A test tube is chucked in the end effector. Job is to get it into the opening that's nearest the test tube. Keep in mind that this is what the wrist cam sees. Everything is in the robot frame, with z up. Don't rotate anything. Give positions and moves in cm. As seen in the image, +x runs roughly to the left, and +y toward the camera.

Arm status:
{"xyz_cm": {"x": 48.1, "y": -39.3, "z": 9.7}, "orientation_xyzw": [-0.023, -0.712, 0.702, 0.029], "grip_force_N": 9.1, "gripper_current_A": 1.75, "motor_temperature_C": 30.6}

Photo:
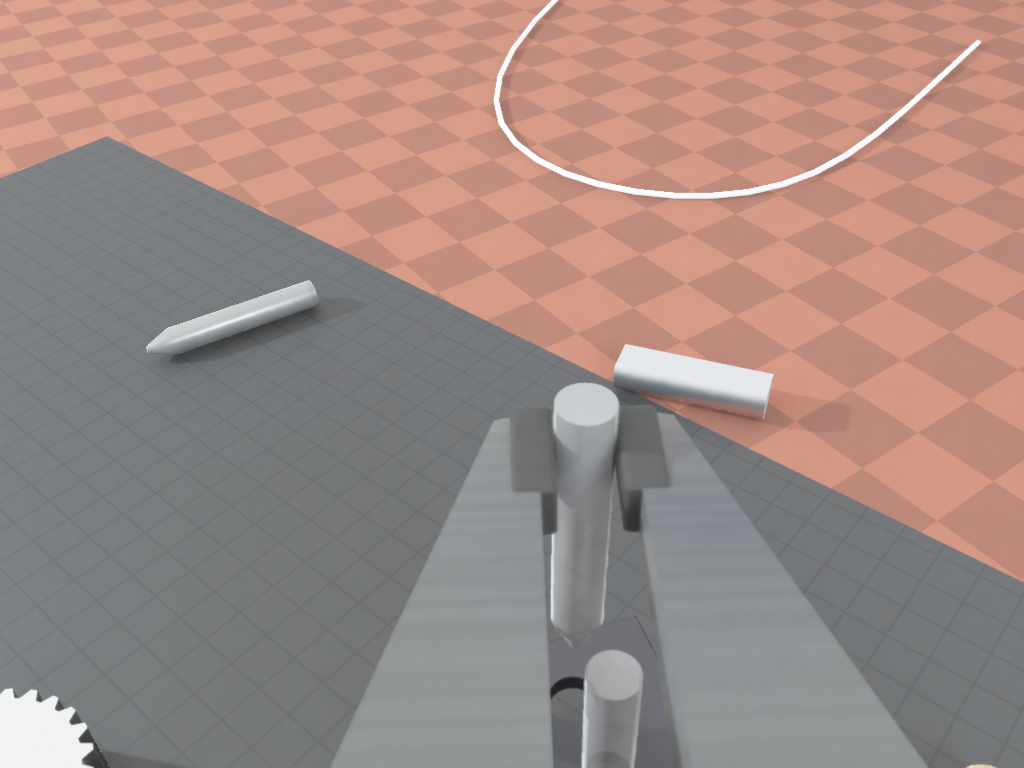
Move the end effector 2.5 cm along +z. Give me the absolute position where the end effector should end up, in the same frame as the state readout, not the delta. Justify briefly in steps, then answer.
Now at {"x": 48.1, "y": -39.3, "z": 9.7}
Move by {"x": 0.0, "y": 0.0, "z": 2.5}
x: 48.1 + 0.0 = 48.1
y: -39.3 + 0.0 = -39.3
z: 9.7 + 2.5 = 12.2
=> {"x": 48.1, "y": -39.3, "z": 12.2}
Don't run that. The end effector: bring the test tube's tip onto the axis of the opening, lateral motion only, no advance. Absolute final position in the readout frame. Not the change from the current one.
{"x": 48.1, "y": -39.3, "z": 9.7}
